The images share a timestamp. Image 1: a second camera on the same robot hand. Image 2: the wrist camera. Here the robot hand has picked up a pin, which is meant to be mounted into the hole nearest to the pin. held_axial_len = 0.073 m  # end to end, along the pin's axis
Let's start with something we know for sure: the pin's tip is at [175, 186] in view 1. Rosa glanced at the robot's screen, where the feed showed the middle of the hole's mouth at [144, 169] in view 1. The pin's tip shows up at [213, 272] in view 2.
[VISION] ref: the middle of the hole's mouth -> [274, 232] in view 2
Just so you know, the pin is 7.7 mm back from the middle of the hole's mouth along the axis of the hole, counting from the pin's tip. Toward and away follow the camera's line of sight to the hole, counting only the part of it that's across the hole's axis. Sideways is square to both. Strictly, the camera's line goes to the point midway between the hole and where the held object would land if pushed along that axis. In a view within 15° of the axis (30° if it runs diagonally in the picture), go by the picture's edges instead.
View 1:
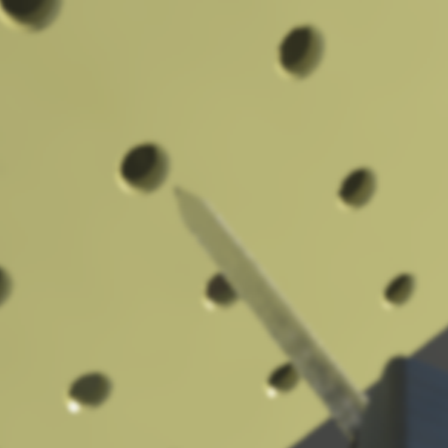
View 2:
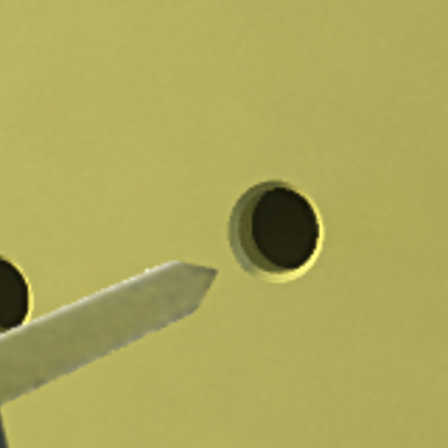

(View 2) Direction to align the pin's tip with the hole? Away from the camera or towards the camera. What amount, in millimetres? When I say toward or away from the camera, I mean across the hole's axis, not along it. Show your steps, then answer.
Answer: View 2: tip at [213, 272], hole at [274, 232]
View 1: tip at [175, 186], hole at [144, 169]
Let g be the gap along the axis, d the offset away from view 2's camera, and s the offset downward in view 2
s ≈ 1.2 mm
In view 2 it looks 4.9 mm out along the axis: 0.45 g + 0.89 d - 0.01 s = 4.9
In view 1 it looks 3.9 mm out along the axis: 0.63 g - 0.01 d - 0.78 s = 3.9
Solving: g = 7.7 mm, d = 1.6 mm
=> Towards, 1.6 mm
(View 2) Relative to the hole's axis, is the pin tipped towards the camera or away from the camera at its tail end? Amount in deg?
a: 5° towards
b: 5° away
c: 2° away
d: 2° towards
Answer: d
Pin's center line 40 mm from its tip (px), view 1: [331, 384]
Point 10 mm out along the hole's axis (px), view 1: [179, 210]
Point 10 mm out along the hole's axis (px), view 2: [212, 254]
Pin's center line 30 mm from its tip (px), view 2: [5, 367]
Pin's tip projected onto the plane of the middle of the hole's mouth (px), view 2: [261, 254]
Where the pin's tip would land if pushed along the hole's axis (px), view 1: [147, 154]
